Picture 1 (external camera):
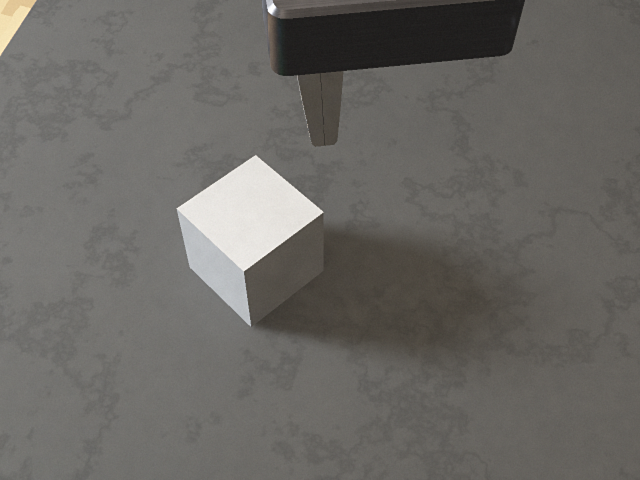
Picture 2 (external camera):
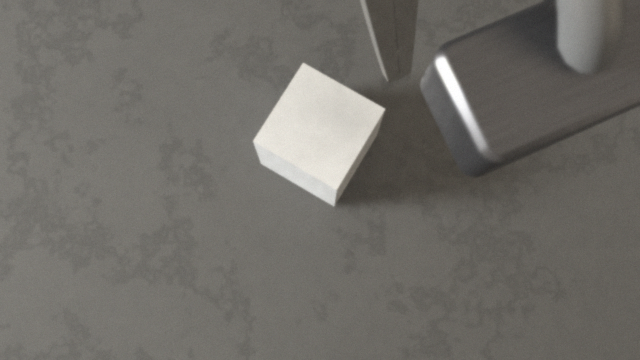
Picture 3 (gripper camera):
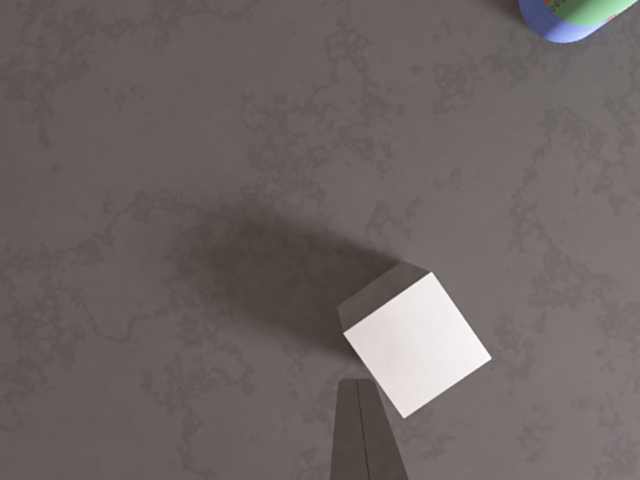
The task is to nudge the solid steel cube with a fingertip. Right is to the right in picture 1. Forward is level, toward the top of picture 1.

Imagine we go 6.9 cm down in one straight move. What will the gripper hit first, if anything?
The solid steel cube
